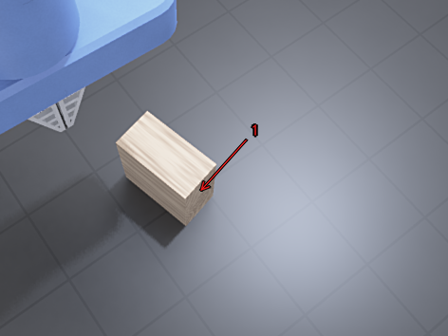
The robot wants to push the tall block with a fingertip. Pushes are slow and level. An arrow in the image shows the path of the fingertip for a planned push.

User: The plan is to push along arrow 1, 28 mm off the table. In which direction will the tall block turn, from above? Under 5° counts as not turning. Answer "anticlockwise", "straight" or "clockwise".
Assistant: clockwise
